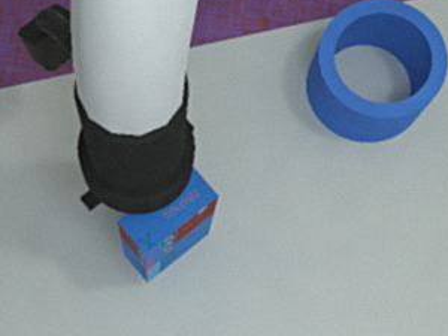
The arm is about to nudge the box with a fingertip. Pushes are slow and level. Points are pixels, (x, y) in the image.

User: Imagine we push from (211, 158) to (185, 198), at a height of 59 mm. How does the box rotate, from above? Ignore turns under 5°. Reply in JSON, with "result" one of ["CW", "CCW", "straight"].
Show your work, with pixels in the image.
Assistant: In the image, it goes mostly down.
The center of mass is at (167, 228).
The push's line passes through the center of mass.
Pushing down, through the center of mass, slides it with almost no turn.
Answer: {"result": "straight"}
